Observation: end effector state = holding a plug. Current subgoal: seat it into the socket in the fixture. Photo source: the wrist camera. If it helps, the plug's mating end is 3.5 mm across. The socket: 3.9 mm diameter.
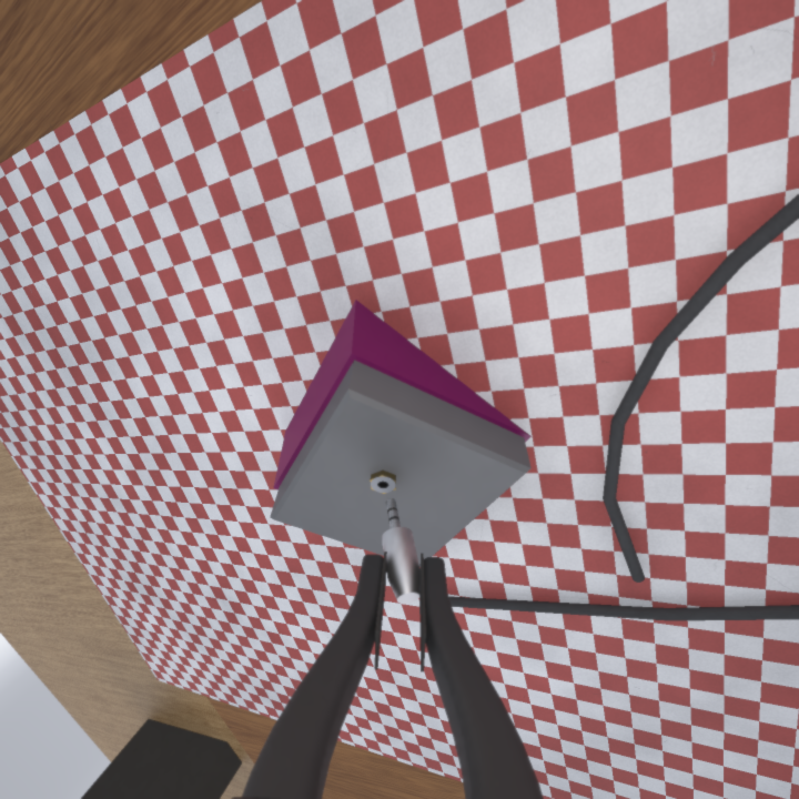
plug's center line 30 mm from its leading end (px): x=405, y=583
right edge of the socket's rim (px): x=388, y=485
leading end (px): x=390, y=500
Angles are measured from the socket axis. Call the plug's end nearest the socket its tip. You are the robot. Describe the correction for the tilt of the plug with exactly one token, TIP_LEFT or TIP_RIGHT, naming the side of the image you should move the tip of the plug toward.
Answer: TIP_RIGHT
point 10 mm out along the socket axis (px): x=380, y=509
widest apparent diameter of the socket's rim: 11 px
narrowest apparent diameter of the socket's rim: 7 px
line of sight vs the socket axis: 51°
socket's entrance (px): x=383, y=484
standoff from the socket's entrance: 2 mm
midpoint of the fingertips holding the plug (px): x=403, y=567
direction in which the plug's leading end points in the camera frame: [-0.17, -0.66, 0.73]
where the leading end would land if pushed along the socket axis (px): x=390, y=496
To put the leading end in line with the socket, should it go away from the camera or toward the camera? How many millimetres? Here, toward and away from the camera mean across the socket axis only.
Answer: toward, 6 mm
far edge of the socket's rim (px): x=382, y=488
